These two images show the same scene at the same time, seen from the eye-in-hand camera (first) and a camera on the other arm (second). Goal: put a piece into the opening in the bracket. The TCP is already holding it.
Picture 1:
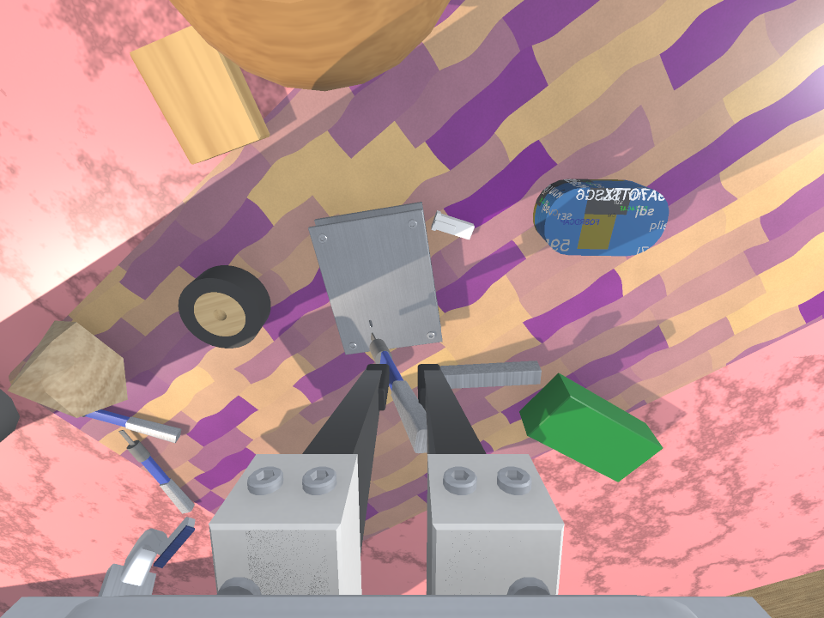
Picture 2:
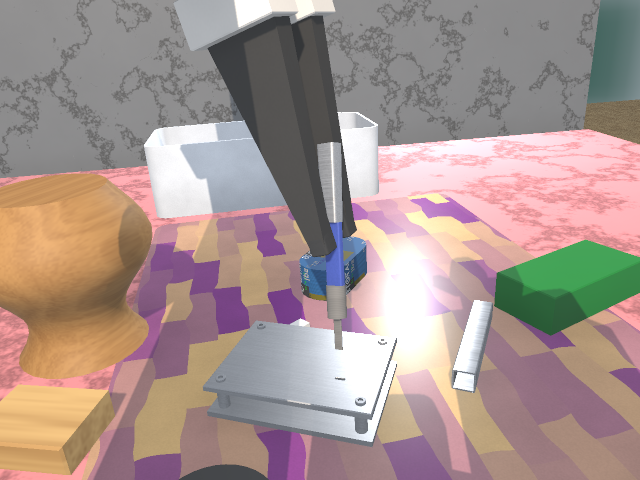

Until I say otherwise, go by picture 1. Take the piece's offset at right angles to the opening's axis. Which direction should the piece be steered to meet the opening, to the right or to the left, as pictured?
It should be steered to the left.

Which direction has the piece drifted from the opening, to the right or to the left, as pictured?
It has drifted to the right.

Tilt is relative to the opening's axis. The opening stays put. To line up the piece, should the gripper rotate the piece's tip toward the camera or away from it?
Rotate the tip 12° toward the camera.

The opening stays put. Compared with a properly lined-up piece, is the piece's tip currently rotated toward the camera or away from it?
The tip is rotated 12° away from the camera.

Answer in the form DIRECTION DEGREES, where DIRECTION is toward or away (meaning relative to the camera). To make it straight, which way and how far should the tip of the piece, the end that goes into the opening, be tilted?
toward 12

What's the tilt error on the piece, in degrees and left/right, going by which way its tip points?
15° left

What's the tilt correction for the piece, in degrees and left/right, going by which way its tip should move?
15° right

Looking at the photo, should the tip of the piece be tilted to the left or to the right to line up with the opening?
To the right.

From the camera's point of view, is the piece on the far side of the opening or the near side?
The near side

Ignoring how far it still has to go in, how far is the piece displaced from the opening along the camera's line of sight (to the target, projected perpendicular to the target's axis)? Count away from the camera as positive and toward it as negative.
-1 mm
